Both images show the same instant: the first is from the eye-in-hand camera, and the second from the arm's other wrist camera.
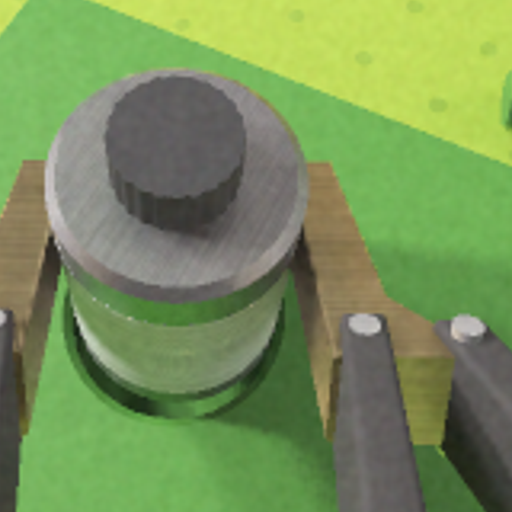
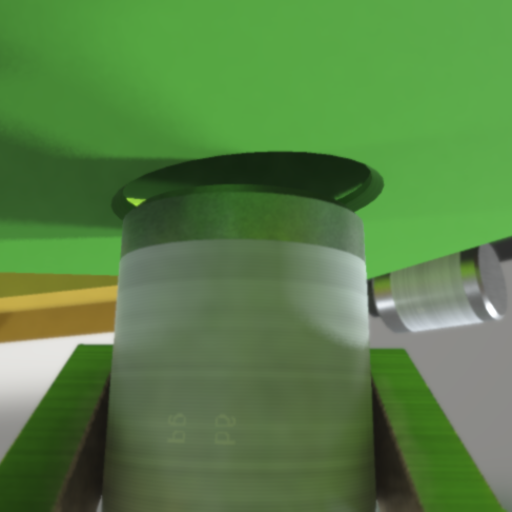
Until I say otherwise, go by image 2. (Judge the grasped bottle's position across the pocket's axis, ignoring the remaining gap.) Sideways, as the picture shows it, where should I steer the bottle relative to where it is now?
Further right

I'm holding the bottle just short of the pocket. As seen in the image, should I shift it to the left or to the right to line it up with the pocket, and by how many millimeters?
To the right, 1 mm

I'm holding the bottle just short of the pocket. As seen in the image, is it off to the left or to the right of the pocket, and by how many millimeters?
To the left, 1 mm

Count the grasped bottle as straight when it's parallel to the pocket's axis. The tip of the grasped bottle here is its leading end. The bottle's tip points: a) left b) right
b
